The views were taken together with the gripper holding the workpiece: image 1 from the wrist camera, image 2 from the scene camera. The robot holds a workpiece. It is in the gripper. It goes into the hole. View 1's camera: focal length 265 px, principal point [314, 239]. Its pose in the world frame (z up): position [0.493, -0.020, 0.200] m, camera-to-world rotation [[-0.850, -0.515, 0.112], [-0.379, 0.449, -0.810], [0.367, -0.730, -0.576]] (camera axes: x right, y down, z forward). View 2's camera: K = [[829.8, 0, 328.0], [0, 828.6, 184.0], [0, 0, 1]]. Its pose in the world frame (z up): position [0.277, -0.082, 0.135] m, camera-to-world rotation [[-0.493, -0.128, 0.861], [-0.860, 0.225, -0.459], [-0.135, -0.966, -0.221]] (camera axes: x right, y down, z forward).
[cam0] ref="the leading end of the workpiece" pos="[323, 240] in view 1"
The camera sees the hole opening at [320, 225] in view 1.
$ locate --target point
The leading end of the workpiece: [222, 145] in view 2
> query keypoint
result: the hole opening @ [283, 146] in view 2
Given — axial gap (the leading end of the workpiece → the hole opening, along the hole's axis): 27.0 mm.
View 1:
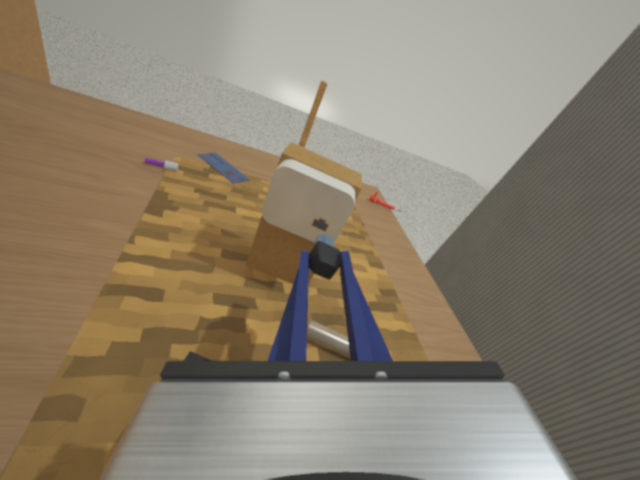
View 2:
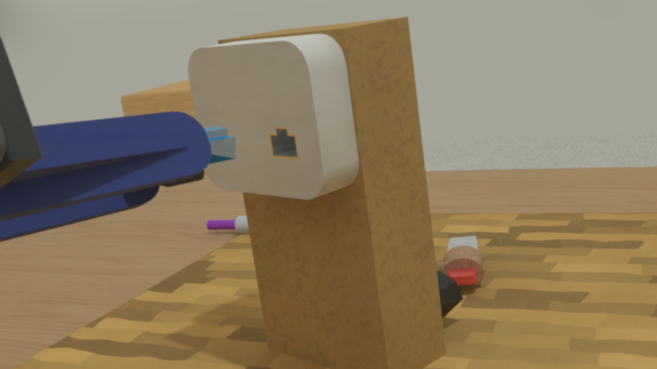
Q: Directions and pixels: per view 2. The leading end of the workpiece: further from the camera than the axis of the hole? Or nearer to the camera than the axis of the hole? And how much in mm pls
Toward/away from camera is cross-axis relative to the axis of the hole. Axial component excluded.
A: Nearer, 5 mm
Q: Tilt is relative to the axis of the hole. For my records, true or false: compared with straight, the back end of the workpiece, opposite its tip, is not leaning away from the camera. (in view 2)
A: True
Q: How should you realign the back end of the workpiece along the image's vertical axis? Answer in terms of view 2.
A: Tilt it down
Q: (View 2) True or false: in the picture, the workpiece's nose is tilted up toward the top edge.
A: False
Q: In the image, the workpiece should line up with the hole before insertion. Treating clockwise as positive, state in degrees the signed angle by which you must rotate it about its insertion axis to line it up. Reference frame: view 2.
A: -7°
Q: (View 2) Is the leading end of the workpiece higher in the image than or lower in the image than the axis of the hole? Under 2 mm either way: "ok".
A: Higher
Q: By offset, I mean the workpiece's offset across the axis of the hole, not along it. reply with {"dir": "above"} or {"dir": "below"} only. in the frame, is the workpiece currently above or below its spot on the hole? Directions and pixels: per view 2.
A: {"dir": "above"}
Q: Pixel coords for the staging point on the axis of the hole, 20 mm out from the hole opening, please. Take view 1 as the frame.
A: [316, 239]
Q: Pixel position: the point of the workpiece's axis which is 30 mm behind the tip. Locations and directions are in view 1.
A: [325, 267]
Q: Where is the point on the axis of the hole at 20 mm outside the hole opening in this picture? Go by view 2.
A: [236, 160]
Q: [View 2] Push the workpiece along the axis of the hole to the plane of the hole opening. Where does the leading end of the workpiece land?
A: [289, 126]
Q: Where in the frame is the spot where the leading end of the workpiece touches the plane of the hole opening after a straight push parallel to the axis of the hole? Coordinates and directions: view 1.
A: [328, 220]
